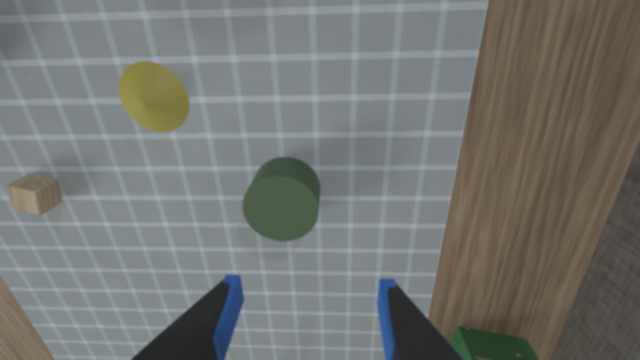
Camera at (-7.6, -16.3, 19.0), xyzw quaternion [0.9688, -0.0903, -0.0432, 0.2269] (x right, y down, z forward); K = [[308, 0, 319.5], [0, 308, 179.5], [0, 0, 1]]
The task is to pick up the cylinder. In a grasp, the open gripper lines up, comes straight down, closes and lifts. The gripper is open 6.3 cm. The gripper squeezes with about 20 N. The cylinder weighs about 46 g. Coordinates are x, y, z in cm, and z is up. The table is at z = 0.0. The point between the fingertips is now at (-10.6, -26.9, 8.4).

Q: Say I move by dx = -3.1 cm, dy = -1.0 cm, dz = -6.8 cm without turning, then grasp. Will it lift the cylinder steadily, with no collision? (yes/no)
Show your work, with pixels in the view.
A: Open fingertips: (231, 229) and (321, 230)
Their height above the table: 1.6 cm
Way in: clear.
The fingers overlap it by 1.3 cm from their tips.
They meet a corner or a slope.
That's too steep for friction to hold.
Answer: no
